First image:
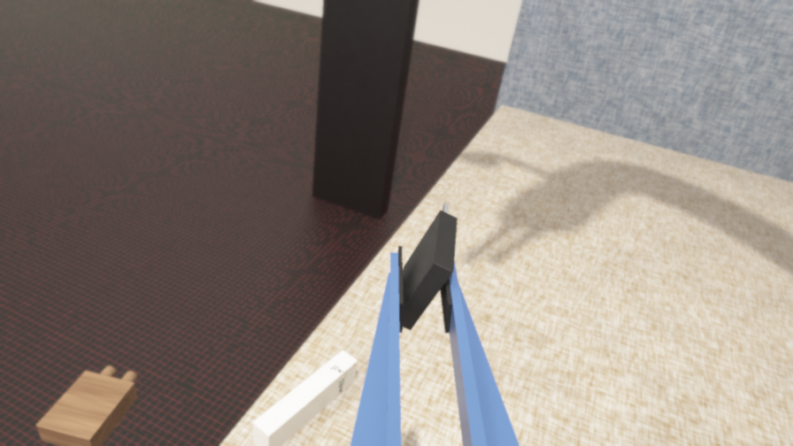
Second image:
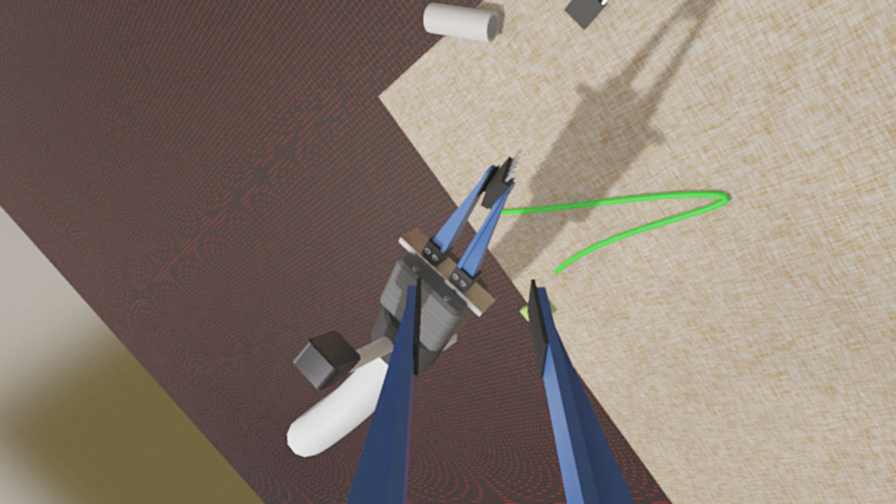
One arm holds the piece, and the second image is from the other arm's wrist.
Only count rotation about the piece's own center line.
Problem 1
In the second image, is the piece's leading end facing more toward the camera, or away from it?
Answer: toward

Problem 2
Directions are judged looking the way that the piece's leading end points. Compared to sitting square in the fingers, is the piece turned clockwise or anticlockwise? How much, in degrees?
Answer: clockwise, 24°

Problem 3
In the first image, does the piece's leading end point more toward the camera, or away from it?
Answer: away

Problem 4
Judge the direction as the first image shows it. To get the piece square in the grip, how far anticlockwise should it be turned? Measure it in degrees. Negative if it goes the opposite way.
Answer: 24
